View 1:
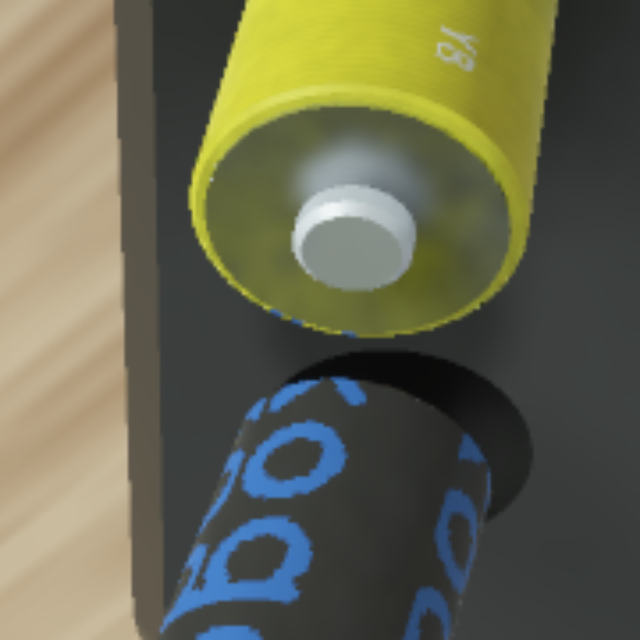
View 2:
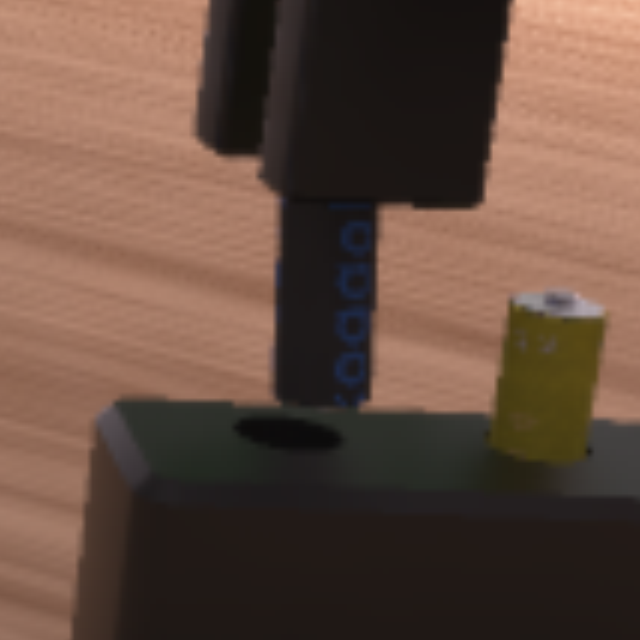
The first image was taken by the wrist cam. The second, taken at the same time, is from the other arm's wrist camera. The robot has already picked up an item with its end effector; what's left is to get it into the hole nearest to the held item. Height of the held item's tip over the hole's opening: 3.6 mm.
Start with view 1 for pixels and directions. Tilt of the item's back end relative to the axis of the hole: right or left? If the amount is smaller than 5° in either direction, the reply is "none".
left
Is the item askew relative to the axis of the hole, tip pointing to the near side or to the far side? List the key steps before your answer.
If it were straight, the item would be seen about 49° from end-on
It's seen about 54° from end-on
Its back end leans 54 - 49 = 5° to the far side, so its tip points to the near side
Answer: near side
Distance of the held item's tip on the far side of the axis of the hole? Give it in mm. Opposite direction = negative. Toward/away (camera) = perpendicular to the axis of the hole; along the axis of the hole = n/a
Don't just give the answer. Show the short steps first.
View 1: tip at (367, 460), hole at (395, 448)
View 2: tip at (321, 400), hole at (288, 433)
Let g be the gap along the axis, d the offset away from view 1's camera, and s the offset to the right in view 1
s ≈ -1.1 mm
In view 1 it looks 0.6 mm out along the axis: 0.75 g + 0.66 d = 0.6
In view 2 it looks 2.9 mm across the axis (right is positive): -0.98 d + 0.2 s = 2.9
Solving: g = 3.6 mm, d = -3.2 mm
Answer: -3.2
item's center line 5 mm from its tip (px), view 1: (332, 564)
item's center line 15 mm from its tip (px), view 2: (327, 258)
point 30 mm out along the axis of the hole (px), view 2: (325, 153)
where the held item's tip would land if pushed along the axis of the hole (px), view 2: (317, 432)
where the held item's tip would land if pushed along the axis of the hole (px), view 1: (380, 392)
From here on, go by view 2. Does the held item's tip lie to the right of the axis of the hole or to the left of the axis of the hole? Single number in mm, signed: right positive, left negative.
+2.9
